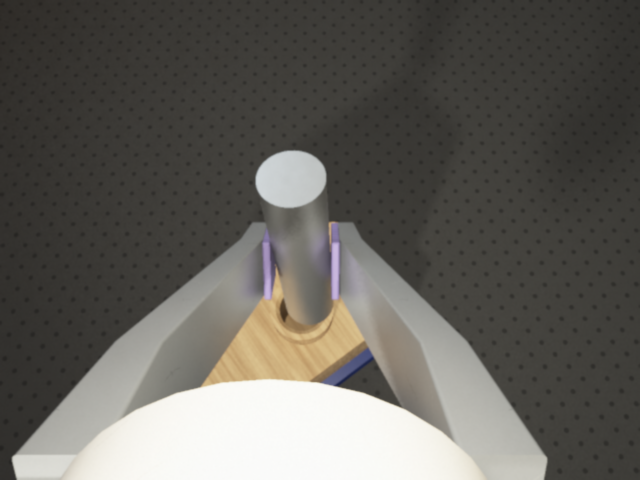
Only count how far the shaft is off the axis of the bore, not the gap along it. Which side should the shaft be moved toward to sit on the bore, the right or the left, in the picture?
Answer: left

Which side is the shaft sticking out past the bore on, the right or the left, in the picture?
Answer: right

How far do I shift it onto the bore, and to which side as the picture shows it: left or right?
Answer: 4.2 mm to the left

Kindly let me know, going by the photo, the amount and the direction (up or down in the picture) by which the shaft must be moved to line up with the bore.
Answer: Up, 2.4 mm

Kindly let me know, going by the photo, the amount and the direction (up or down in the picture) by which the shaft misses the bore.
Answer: Down, 2.4 mm

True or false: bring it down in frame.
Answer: False

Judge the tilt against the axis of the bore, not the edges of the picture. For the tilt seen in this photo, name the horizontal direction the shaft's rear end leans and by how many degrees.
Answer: Left, 2.7°

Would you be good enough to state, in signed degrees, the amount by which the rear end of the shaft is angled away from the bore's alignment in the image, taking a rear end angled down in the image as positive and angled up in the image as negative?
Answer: -11.2°
